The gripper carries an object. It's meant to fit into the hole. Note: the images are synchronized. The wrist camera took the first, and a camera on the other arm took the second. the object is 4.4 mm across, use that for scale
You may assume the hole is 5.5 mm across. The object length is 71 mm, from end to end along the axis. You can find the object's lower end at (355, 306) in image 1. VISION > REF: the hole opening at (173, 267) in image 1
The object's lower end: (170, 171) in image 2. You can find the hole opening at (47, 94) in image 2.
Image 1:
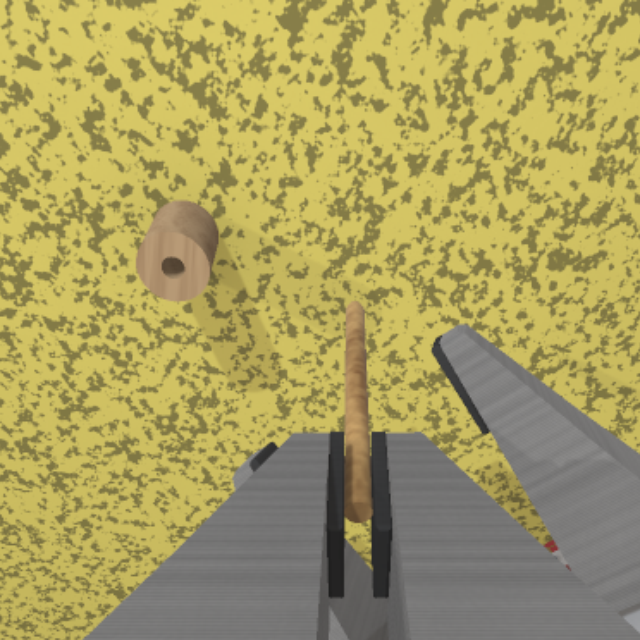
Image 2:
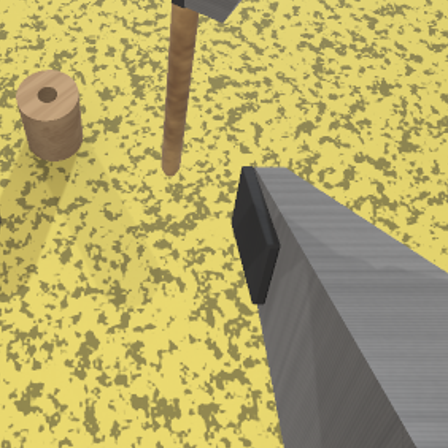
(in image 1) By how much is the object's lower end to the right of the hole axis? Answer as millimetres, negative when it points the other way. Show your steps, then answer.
Tip at (355, 306), hole at (173, 267)
Gap along the axis ≈ 9.8 mm
Pushed straight in, it lands at (352, 288)
Its miss has a component of 180.7 px right
Scale that way ≈ 4.15 px/mm
Offset = 180.7 / 4.15 = 43.5 mm
So: 43.5
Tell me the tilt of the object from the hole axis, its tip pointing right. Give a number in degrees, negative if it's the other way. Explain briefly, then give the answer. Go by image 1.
Tip at (355, 306)
50 mm back along its center line: (357, 432)
If it were straight, that would be at (371, 434)
The difference has a component of 14.7 px left
At about 5.56 px/mm, that's 14.7 / 5.56 = 2.6 mm
Its rear end leans asin(2.6 / 50) = 3° that way, so its tip points right
So: 3
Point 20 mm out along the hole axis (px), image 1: (159, 305)
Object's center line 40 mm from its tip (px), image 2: (181, 51)
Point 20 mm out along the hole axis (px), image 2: (38, 45)
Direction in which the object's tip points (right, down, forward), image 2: [0.07, 0.48, 0.87]
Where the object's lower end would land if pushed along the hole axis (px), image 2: (166, 190)
